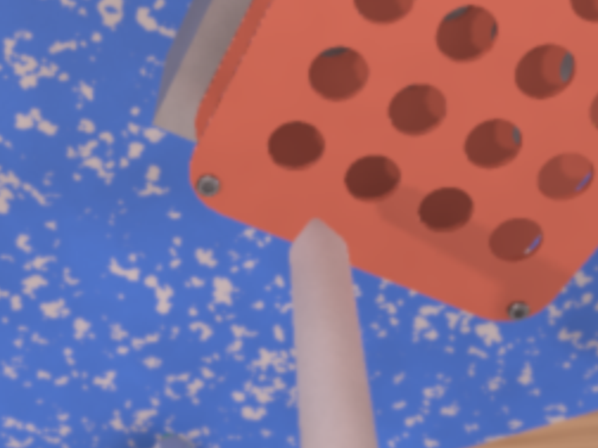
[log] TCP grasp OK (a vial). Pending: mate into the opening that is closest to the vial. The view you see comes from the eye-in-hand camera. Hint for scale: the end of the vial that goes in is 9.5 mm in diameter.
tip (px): (315, 223)
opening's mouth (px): (296, 146)
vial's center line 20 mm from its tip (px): (323, 297)
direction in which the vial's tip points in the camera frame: [0.00, -0.51, 0.86]
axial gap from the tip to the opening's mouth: 24 mm
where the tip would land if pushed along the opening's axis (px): (308, 153)
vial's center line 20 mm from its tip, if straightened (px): (323, 298)
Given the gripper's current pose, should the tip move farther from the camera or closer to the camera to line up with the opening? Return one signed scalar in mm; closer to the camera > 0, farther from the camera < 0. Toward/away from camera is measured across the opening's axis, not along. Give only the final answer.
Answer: +2
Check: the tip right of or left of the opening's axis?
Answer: right
